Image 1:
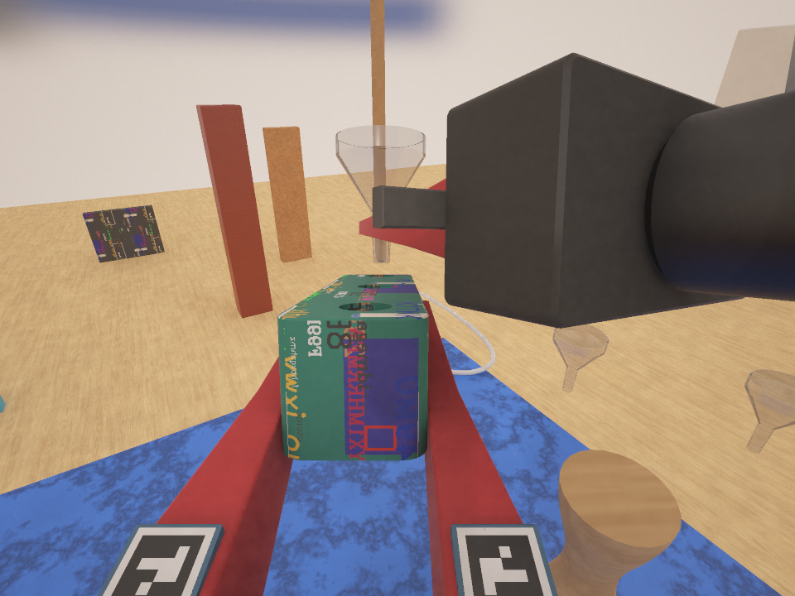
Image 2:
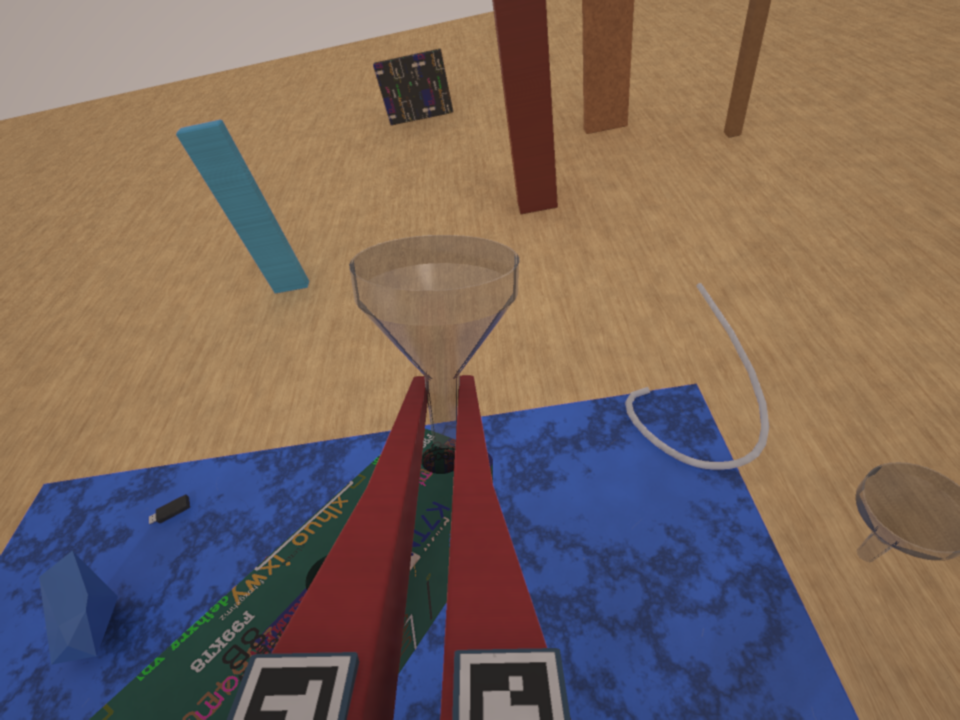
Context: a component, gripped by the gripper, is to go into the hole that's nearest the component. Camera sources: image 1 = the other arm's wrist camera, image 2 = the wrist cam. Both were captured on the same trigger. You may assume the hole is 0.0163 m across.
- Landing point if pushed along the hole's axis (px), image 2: (446, 454)
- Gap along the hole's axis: 7.7 mm
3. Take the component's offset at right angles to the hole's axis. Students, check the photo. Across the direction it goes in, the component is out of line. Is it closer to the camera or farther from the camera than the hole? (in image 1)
Farther
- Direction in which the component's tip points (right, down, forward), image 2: [0.01, 0.86, 0.51]
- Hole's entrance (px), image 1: (381, 275)
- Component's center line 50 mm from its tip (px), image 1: (381, 175)
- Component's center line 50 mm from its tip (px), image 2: (438, 320)
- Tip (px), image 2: (445, 439)
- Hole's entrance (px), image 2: (442, 459)
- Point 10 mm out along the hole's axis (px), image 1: (380, 258)
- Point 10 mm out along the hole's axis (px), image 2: (440, 438)
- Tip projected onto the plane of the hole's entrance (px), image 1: (381, 275)
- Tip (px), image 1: (381, 262)
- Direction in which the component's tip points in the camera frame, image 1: [0.00, 0.99, 0.14]
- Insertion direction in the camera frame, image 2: [0.01, 0.86, 0.51]
